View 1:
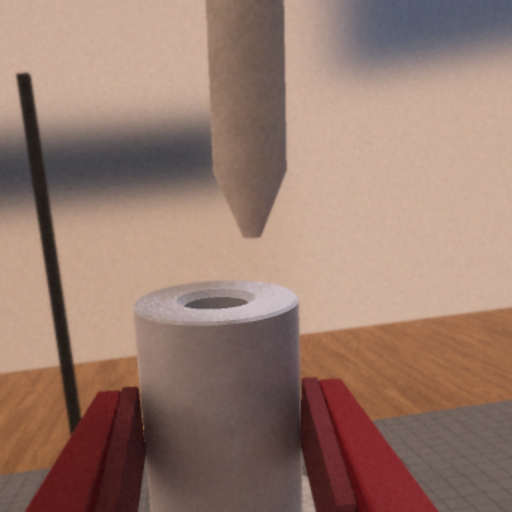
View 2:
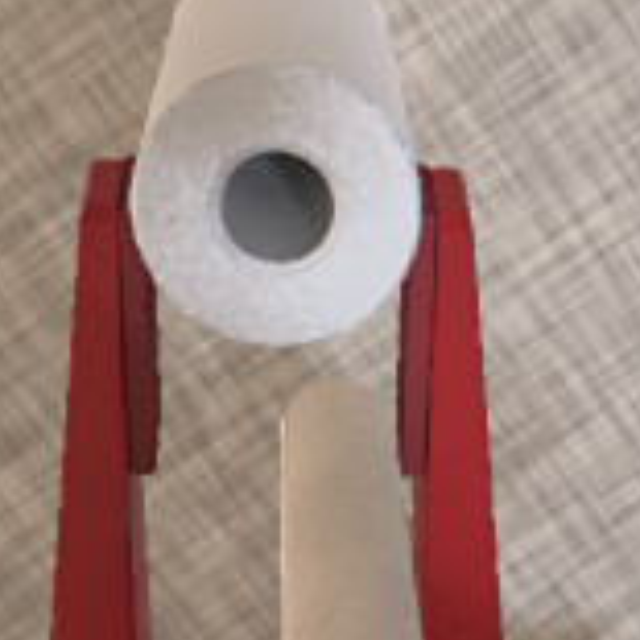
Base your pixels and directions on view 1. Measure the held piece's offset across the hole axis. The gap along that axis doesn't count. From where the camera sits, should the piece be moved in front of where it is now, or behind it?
behind
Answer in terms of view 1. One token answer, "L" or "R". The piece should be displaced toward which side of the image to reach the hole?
L
